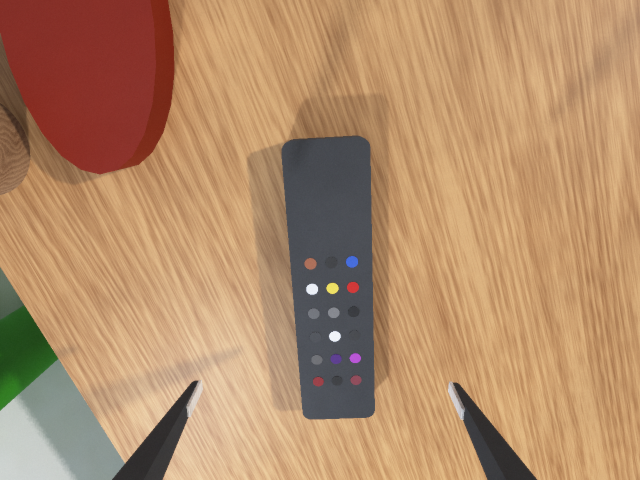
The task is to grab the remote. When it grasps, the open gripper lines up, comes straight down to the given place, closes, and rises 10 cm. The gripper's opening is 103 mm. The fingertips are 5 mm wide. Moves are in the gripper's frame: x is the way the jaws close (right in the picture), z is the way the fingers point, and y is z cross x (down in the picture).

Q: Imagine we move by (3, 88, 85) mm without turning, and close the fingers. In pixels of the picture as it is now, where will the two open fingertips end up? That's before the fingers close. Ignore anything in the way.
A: (254, 413) and (403, 414)

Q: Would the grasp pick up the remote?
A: No.
